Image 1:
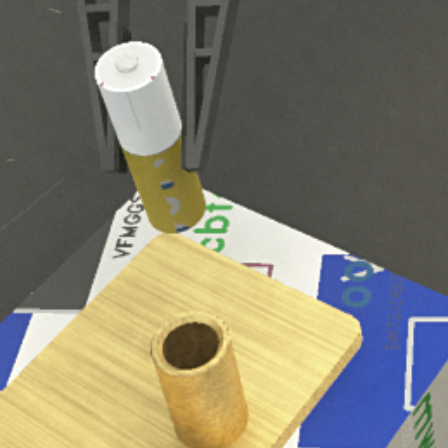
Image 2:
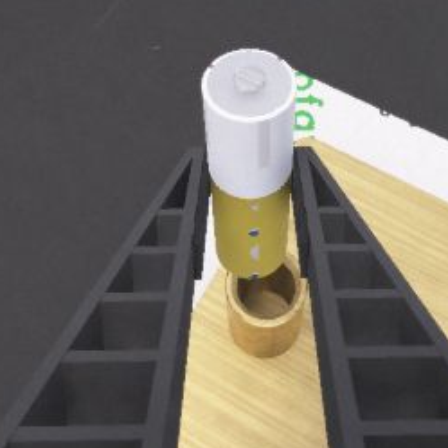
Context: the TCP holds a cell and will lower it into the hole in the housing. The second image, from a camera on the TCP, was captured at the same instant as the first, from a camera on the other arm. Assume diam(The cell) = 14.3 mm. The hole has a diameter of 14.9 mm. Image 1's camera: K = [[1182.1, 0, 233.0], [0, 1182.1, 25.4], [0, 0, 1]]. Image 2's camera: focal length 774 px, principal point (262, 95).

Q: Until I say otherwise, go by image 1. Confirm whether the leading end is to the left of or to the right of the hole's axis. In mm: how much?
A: 5.5 mm right
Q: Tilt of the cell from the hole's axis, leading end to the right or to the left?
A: Right
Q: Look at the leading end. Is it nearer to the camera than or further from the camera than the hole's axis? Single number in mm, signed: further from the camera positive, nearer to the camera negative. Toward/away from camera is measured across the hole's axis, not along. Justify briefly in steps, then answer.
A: Image 1: leading end at (177, 209), hole at (189, 341)
Image 2: leading end at (251, 246), hole at (266, 284)
Let g be the gap along the axis, d the offset away from image 1's camera, and s the offset to the right in image 1
s ≈ 5.5 mm
In image 1 it looks 30.0 mm out along the axis: 0.65 g + 0.76 d - 0.01 s = 30.0
In image 2 it looks 7.2 mm out along the axis: 0.31 g - 0.86 d - 0.4 s = 7.2
Solving: g = 41.5 mm, d = 4.0 mm
=> 4.0
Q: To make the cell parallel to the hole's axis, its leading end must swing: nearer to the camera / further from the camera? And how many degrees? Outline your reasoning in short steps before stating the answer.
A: If it were straight, the cell would be seen about 46° from end-on
It's seen about 39° from end-on
Its upper end leans 46 - 39 = 7° nearer to the camera, so its leading end points further from the camera
=> 7° nearer
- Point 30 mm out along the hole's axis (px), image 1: (167, 261)
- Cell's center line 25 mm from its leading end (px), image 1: (153, 142)
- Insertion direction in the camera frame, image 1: [0.16, 0.80, 0.58]
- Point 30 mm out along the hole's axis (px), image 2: (267, 239)
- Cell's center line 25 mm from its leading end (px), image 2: (250, 176)
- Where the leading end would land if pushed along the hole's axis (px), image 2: (251, 308)
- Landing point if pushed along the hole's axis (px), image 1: (206, 323)
